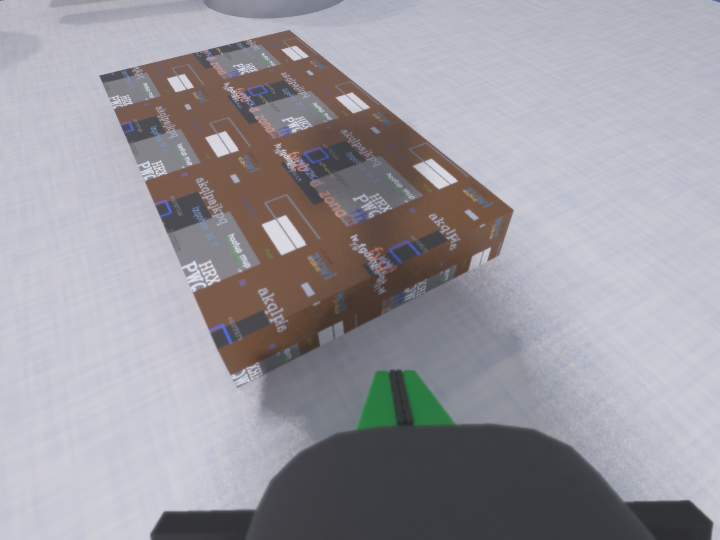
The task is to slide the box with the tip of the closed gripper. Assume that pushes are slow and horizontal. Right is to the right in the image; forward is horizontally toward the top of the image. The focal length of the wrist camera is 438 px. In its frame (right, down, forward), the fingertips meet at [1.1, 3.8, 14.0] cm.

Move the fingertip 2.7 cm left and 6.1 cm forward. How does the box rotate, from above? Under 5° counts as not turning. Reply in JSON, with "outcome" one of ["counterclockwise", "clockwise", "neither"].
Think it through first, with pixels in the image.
The push goes from [395, 388] to [321, 249].
In the image, it goes mostly up.
The center of mass is at [271, 153].
The push's line passes through the center of mass.
Pushing up, through the center of mass, slides it with almost no turn.
Answer: {"outcome": "neither"}

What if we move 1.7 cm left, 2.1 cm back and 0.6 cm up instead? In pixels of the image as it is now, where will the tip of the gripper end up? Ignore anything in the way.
[338, 451]

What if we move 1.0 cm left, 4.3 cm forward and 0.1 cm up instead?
[362, 282]

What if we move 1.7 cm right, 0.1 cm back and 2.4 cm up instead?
[460, 353]

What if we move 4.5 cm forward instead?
[389, 280]

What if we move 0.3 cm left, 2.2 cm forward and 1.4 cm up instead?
[385, 308]
